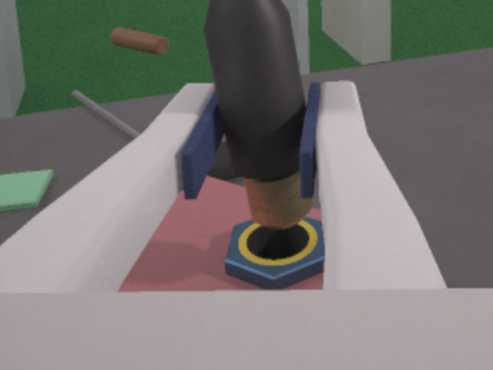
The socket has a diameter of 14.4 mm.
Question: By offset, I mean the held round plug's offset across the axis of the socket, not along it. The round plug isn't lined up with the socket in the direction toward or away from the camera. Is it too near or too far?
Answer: Too near
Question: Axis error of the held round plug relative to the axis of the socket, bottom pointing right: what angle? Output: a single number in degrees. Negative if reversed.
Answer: +8
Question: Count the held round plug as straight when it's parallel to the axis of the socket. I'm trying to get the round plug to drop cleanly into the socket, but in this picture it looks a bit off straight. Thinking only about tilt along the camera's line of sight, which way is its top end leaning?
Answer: Away from the camera
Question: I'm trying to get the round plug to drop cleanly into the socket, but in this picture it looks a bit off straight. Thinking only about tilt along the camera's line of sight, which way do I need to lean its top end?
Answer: Toward the camera
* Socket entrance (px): [278, 239]
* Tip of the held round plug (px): [284, 216]
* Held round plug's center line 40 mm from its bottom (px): [250, 41]
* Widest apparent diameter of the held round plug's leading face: 45 px
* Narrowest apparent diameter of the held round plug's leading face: 24 px
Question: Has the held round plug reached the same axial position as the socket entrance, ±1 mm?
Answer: No
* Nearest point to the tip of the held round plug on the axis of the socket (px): [276, 203]
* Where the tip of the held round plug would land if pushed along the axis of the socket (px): [285, 253]
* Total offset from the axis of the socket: 5.3 mm
